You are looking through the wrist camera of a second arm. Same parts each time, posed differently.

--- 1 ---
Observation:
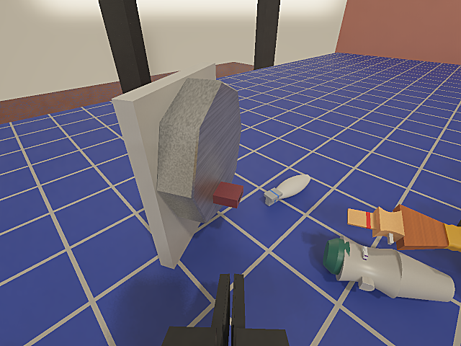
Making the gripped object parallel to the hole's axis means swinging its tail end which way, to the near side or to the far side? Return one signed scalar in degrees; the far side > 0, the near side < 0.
0
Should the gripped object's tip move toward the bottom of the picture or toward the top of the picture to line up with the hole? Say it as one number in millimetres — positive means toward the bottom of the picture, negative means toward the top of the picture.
1.9
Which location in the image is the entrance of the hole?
(240, 196)

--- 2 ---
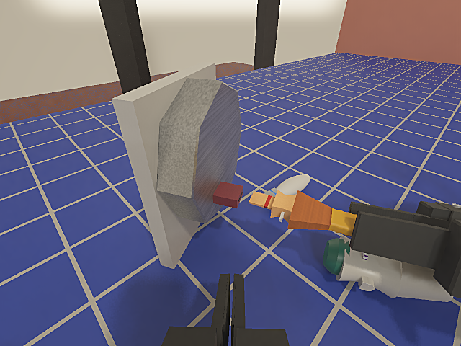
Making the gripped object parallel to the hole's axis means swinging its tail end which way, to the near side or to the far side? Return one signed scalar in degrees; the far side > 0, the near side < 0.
4
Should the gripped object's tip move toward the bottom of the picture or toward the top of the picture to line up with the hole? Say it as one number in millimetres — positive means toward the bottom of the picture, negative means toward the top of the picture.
1.3
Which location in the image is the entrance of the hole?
(240, 196)
